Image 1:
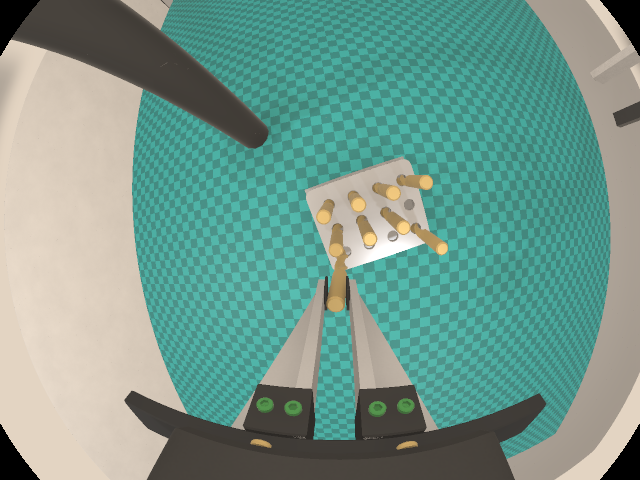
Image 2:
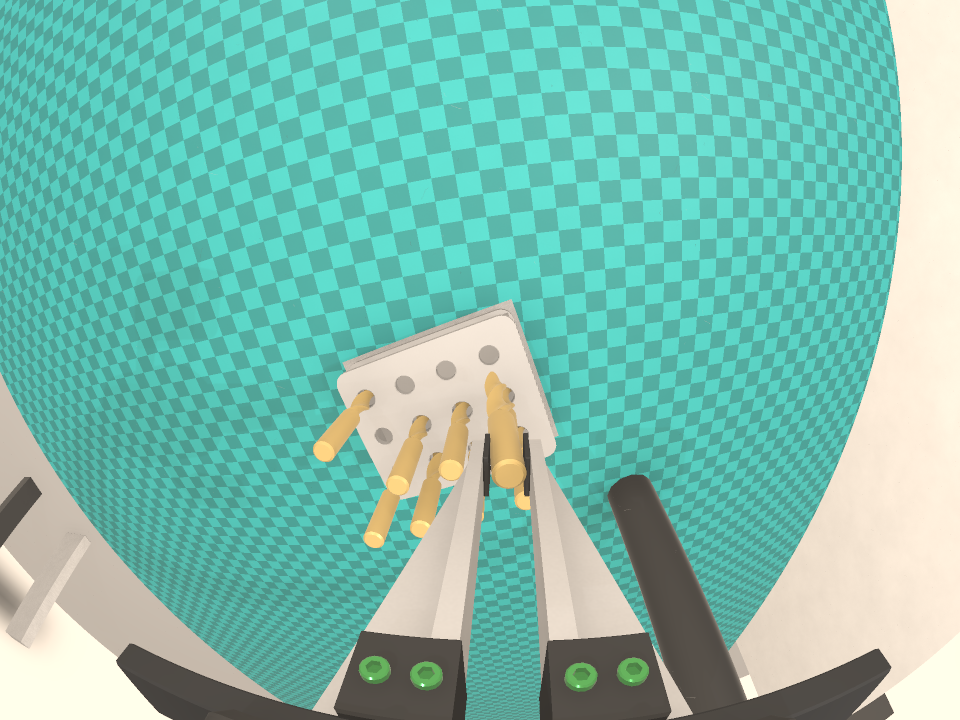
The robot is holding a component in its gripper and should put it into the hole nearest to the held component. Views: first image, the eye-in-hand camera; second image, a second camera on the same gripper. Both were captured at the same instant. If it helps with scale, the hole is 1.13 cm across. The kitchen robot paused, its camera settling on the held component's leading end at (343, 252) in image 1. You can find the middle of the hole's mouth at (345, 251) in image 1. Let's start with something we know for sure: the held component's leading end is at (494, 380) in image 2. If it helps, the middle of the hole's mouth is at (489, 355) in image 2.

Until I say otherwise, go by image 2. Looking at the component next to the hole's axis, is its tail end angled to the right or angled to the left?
Right
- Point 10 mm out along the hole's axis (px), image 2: (488, 360)
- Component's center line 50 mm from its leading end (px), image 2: (500, 419)
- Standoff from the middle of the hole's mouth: 23.3 mm
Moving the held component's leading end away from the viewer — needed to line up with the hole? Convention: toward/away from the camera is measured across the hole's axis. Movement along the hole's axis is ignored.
No
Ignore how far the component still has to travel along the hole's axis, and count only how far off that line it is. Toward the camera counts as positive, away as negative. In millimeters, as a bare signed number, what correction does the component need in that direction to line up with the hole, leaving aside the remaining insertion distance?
7.1
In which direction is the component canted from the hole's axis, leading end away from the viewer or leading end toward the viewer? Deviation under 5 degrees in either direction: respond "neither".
neither
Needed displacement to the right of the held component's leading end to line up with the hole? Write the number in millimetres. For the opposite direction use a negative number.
-3.3
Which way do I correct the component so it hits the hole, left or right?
left
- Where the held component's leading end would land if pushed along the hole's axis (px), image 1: (343, 245)
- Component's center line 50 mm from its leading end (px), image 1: (340, 274)
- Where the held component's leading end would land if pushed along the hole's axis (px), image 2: (494, 367)
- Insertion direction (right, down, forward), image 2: [0.04, -0.27, 0.96]
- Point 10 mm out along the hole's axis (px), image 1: (346, 255)
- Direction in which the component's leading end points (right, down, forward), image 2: [-0.01, -0.28, 0.96]
